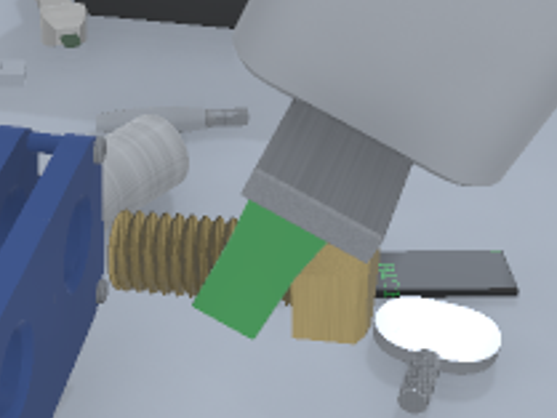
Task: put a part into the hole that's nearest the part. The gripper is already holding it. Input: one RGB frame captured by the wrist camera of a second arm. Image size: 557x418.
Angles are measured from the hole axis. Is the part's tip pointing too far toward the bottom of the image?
Yes

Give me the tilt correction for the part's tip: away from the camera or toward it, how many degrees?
Toward the camera, 4°

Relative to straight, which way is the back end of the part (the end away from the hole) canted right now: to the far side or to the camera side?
Camera side

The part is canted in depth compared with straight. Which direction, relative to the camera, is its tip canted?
Away from the camera
